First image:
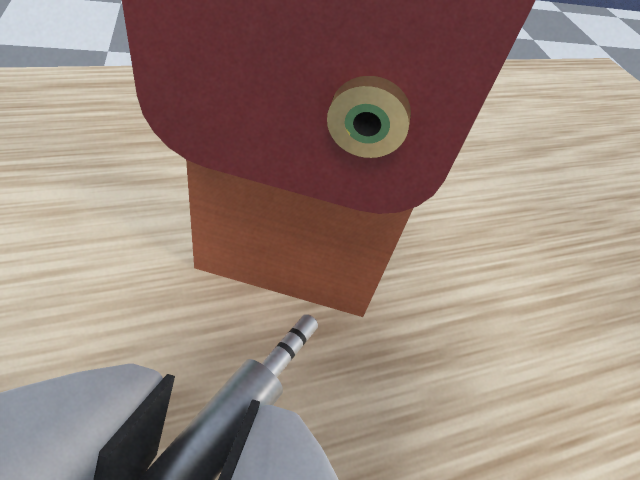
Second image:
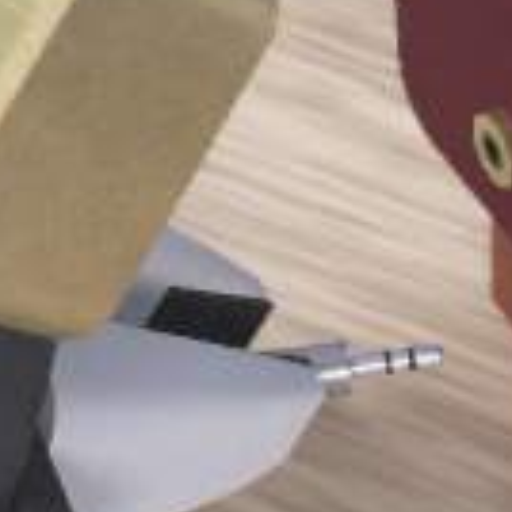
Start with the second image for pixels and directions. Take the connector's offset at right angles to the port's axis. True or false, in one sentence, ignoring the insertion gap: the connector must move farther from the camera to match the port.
False, it must not move farther from the camera.
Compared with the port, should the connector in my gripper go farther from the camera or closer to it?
It should go closer to the camera.
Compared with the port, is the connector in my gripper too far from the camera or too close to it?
It's too far from the camera.
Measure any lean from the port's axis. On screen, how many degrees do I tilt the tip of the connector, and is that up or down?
16.4°, up
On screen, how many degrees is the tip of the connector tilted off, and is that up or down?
16.4°, down
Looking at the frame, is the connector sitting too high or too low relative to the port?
Too low
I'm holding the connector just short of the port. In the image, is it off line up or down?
down
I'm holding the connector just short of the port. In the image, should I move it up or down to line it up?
up
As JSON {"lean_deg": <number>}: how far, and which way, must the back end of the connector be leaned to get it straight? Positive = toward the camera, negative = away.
{"lean_deg": 13.8}
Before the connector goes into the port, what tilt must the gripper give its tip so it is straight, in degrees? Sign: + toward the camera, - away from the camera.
-13.8°
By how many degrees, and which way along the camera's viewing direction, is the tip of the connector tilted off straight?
13.8° toward the camera
